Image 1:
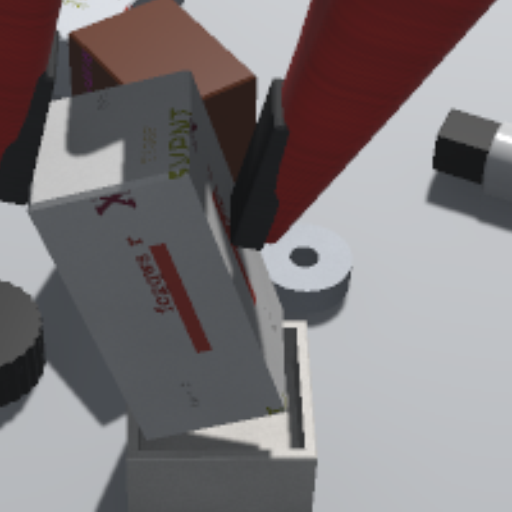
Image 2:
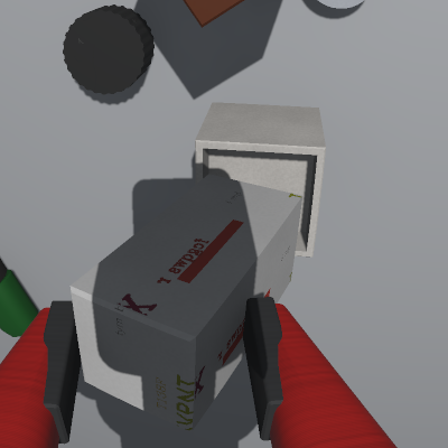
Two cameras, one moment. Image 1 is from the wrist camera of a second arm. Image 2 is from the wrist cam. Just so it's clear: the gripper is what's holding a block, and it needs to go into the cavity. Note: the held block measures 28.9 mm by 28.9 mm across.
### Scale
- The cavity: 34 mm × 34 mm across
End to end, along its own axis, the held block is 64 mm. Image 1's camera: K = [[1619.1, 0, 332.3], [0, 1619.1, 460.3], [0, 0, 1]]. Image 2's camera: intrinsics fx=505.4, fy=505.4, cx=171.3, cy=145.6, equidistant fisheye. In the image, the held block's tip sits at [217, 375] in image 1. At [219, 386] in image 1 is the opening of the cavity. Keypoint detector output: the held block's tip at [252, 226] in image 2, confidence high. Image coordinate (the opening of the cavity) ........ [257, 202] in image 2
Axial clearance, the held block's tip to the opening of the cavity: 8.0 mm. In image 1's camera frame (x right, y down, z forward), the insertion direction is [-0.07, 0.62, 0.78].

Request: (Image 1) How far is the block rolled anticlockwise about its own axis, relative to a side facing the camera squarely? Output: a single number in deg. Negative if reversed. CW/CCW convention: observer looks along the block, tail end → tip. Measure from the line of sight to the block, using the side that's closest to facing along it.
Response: -17

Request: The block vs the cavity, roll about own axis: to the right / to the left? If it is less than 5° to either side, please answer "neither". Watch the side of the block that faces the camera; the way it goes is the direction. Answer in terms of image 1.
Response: neither

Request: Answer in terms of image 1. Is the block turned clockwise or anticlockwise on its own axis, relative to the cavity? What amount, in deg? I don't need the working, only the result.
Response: Clockwise, 1°

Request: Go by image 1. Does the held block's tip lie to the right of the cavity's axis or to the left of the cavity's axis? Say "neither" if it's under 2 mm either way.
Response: neither

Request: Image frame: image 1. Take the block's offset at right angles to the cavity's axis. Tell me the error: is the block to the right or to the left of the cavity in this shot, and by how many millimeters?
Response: To the left, 0.7 millimeters

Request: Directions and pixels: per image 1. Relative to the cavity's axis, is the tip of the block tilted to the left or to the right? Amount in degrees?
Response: Right, 18°

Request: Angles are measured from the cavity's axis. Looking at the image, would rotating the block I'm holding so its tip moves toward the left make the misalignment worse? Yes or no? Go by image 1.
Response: No

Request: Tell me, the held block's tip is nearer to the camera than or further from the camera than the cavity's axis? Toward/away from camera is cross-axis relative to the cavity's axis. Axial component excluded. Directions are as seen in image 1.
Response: Nearer

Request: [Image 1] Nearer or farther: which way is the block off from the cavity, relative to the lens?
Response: Nearer
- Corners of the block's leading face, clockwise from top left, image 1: [155, 341], [279, 315], [283, 412], [152, 438]
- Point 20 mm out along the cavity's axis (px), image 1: [221, 321]
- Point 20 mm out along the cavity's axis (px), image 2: [252, 237]
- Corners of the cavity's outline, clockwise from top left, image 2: [202, 148], [317, 155], [306, 251], [202, 243]
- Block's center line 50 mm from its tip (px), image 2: [165, 326]
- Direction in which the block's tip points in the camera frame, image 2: [0.51, -0.32, 0.80]
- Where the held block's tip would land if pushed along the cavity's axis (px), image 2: [253, 213]
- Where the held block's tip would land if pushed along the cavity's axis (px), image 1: [216, 401]

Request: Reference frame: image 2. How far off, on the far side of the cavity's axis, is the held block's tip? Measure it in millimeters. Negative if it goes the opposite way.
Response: 4.1

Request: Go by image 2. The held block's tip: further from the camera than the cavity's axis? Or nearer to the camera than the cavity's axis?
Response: Further
